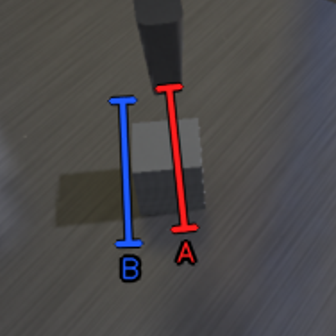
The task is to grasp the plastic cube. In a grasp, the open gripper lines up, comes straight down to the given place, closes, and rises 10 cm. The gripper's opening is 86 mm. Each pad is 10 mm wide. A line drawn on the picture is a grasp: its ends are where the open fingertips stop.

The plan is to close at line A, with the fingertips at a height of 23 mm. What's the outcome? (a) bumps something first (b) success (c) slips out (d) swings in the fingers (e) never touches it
b
